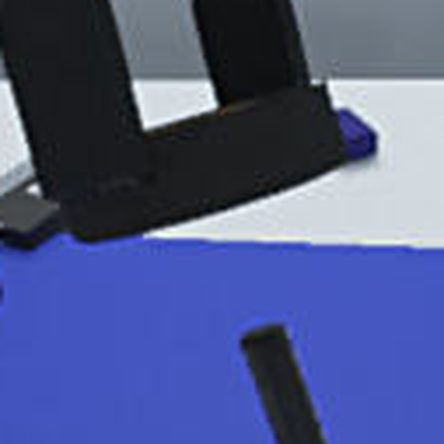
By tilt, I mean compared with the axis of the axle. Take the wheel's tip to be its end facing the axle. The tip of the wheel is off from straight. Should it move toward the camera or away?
away
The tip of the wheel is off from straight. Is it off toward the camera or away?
toward
